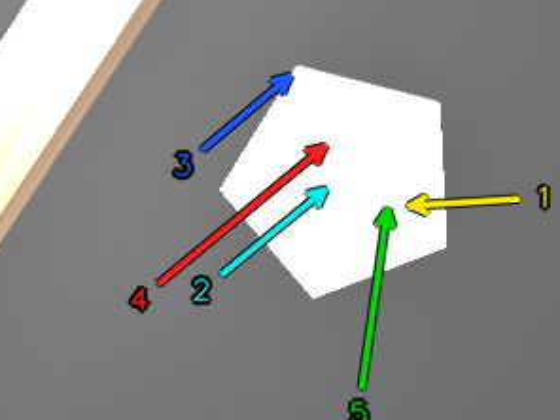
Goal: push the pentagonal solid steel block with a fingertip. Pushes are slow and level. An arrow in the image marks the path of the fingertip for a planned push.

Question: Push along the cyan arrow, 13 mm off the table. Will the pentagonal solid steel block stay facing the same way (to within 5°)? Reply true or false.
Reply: true
